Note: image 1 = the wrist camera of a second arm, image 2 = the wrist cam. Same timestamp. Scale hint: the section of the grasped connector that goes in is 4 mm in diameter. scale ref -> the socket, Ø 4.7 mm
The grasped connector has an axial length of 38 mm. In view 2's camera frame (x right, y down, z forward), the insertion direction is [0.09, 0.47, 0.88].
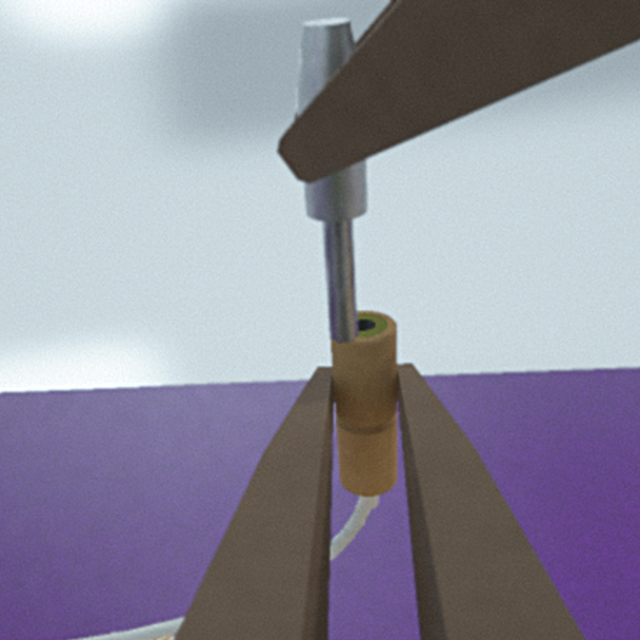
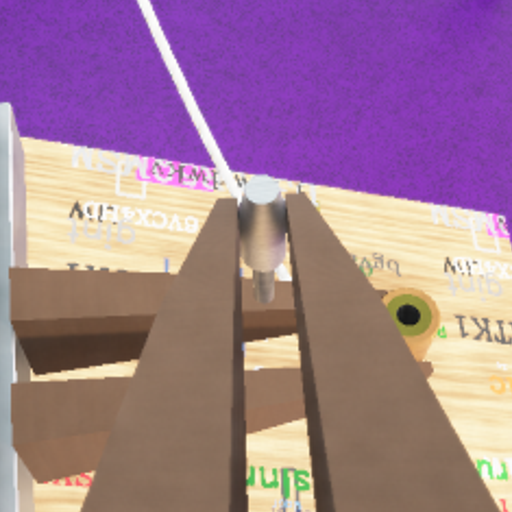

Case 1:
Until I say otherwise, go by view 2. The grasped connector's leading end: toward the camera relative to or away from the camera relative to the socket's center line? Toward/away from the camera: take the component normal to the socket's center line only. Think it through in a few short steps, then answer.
View 2: leading end at (264, 295), socket at (408, 315)
View 1: leading end at (343, 338), socket at (363, 325)
Let g be the gap along the axis, d the offset away from view 2's camera, and s the offset to the right in view 2
s ≈ -27.8 mm
In view 2 it looks -6.2 mm out along the axis: 0.42 g + 0.89 d + 0.18 s = -6.2
In view 1 it looks -1.7 mm out along the axis: 0.88 g + 0.17 d + 0.45 s = -1.7
Solving: g = 13.8 mm, d = -7.9 mm
Final answer: Toward
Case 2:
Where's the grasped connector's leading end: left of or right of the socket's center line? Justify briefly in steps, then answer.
Leading end at (264, 295), socket at (408, 315)
Gap along the axis ≈ 13.7 mm
Pushed straight in, it lands at (264, 322)
Its miss has a component of 139.9 px left
Scale that way ≈ 5.04 px/mm
Offset = 139.9 / 5.04 = 27.8 mm
Final answer: Left
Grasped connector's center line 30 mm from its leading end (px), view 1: (331, 105)
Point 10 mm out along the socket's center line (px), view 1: (361, 275)
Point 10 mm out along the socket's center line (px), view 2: (416, 294)
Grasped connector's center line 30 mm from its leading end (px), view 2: (262, 216)
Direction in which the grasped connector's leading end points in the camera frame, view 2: [0.09, 0.47, 0.88]
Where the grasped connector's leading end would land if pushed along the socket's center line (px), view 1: (348, 417)
